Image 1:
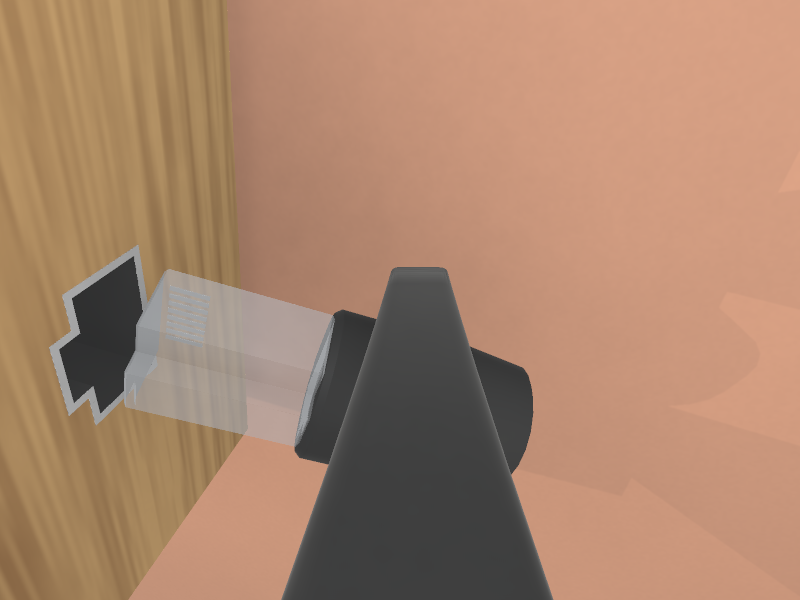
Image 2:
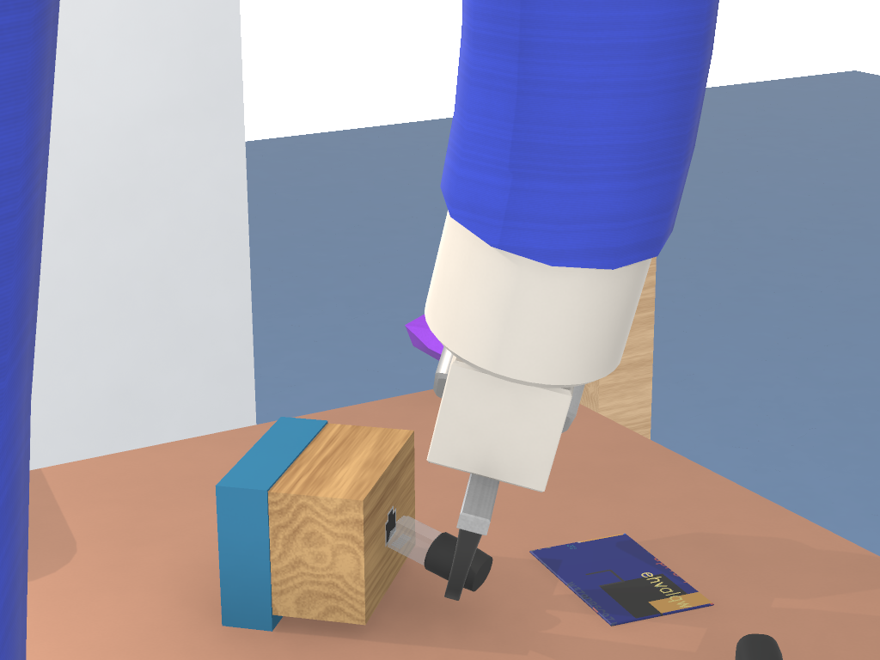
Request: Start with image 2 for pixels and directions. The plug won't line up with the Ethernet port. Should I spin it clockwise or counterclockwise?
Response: Spin it 10° clockwise.
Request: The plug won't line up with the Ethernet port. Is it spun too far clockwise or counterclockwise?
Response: It's spun 10° too far counterclockwise.
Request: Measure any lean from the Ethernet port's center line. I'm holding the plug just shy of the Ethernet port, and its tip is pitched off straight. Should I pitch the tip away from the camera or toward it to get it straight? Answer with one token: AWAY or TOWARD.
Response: TOWARD
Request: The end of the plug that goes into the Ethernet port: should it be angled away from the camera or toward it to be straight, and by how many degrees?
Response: Toward the camera, 6°
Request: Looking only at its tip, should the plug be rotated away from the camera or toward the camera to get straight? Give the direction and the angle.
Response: Toward the camera, 6°
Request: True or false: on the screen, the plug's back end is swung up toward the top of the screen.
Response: False
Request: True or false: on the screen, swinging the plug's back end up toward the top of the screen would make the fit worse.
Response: False
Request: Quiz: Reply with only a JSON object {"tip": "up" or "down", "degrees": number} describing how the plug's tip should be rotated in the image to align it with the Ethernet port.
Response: {"tip": "down", "degrees": 20}
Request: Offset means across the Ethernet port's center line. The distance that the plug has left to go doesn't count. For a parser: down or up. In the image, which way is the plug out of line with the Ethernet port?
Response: down
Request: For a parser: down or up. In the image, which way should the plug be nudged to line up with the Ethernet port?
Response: up
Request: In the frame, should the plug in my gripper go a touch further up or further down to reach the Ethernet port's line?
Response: up
